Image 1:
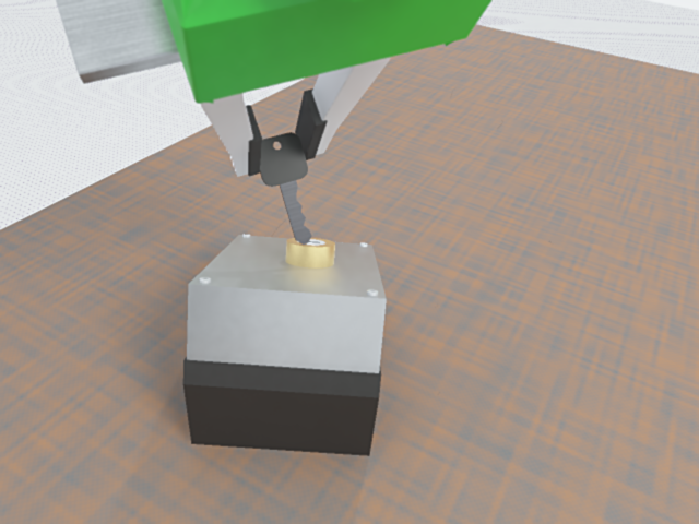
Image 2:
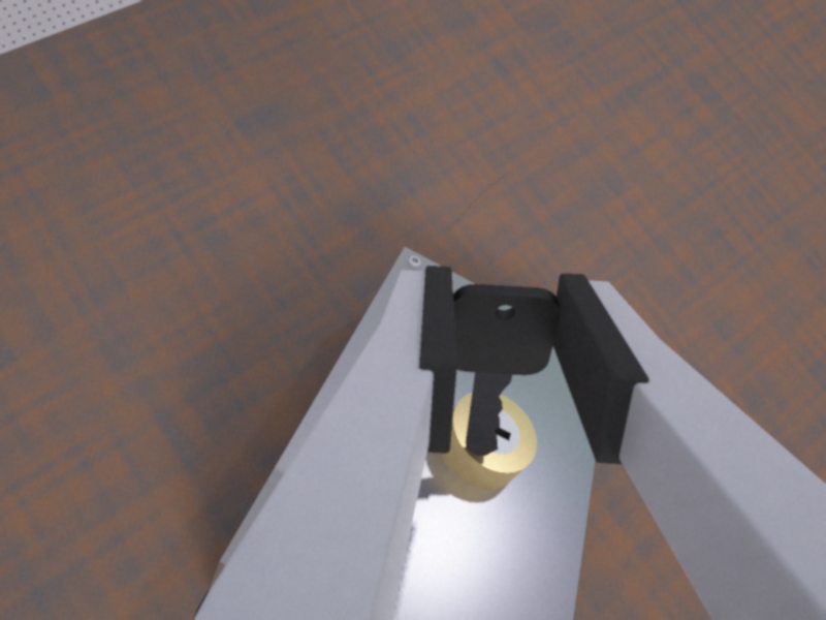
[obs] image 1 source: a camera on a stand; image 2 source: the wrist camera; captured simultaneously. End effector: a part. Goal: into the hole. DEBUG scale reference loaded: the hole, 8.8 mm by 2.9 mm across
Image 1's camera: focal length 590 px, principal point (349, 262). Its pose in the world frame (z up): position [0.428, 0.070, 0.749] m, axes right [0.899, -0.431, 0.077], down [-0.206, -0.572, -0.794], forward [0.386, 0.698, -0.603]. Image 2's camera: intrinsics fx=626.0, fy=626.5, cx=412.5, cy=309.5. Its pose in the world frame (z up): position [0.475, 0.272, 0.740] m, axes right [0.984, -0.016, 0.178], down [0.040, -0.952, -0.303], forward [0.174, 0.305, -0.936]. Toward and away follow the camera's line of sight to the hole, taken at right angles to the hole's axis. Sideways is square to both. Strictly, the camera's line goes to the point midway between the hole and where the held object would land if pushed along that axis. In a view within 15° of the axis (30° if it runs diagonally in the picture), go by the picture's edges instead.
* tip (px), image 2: (480, 451)
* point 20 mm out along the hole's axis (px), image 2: (531, 390)
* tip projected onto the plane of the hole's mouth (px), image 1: (305, 245)
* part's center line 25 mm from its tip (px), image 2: (491, 386)
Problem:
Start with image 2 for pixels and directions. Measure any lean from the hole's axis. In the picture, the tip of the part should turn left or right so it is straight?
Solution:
left
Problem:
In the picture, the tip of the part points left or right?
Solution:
right
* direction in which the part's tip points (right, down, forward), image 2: [-0.03, 0.76, 0.65]
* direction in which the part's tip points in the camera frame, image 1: [0.26, 0.95, 0.19]
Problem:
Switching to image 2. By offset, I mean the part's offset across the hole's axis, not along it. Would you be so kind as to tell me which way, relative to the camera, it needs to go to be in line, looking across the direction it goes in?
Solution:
Away from the camera
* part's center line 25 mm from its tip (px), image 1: (291, 194)
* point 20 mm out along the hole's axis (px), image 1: (313, 202)
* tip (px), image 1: (305, 243)
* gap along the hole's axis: 1 mm
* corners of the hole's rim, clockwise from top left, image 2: (482, 418), (511, 433), (509, 441), (479, 426)
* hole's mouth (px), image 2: (495, 429)
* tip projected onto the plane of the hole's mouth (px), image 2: (479, 453)
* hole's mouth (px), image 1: (311, 242)
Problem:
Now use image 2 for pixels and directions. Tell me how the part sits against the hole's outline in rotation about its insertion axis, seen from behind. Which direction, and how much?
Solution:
Counterclockwise, 15 degrees
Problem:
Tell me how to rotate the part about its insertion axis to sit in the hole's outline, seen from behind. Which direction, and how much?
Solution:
Clockwise, 15 degrees
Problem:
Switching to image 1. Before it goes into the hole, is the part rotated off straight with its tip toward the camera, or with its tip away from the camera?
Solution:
It's rotated with its tip toward the camera.
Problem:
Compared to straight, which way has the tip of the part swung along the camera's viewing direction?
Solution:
Toward the camera
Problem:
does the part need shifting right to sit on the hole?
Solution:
yes
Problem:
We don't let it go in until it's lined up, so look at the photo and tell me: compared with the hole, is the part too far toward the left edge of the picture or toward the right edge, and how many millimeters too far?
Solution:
Toward the left edge, 3 mm
